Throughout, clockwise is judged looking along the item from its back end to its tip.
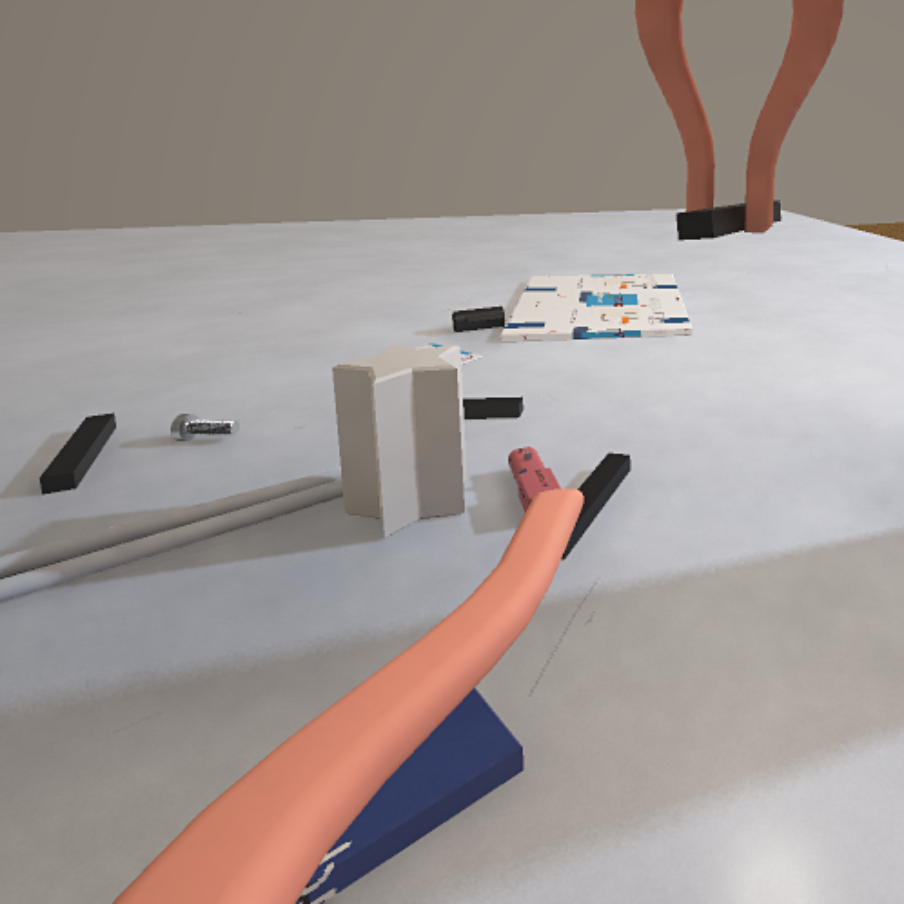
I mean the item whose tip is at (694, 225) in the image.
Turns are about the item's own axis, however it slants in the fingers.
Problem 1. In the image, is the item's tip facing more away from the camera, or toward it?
toward
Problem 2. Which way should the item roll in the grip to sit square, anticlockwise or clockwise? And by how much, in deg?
7° anticlockwise
